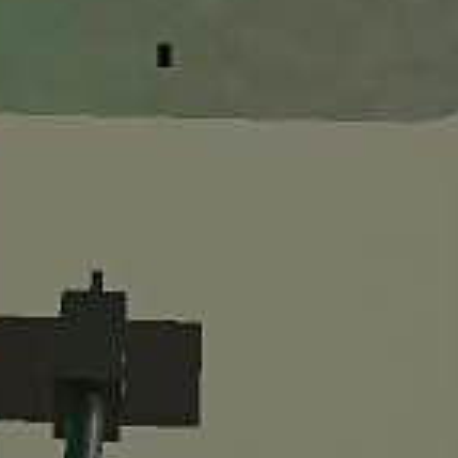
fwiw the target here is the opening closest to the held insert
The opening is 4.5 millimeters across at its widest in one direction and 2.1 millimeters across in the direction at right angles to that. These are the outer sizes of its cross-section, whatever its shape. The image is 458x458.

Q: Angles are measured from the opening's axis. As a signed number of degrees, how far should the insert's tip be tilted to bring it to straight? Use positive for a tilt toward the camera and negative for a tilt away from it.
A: -2°
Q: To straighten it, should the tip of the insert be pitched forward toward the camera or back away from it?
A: The tip should be pitched back away from the camera.
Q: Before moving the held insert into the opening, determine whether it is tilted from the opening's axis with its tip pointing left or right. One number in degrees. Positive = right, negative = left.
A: -1
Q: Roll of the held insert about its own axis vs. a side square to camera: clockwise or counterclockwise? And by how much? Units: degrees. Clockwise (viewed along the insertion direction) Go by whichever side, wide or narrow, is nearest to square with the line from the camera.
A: Unclear from this view: somewhere between 11° clockwise and 25° counterclockwise. I'd look again from closer, or from another side.
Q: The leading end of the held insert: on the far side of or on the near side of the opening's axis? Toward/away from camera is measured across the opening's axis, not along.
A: Far side
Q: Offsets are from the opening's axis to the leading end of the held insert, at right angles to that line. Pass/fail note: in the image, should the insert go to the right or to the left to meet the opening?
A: To the right
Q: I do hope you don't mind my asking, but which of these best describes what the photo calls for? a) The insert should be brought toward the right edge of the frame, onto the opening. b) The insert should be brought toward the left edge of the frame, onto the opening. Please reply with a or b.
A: a
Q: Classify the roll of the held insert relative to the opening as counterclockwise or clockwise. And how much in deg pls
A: Unclear from this view: probably between 21° clockwise and 15° counterclockwise. A closer look or another angle would help.
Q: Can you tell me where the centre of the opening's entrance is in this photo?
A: (164, 55)
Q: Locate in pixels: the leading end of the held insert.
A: (97, 279)
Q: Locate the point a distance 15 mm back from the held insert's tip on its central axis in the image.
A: (90, 360)
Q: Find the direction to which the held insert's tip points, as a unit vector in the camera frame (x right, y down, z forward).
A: [0.05, -0.59, 0.81]
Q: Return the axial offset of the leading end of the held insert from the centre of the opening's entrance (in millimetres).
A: 55.8
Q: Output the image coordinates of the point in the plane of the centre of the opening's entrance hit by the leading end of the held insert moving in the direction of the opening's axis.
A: (122, 68)
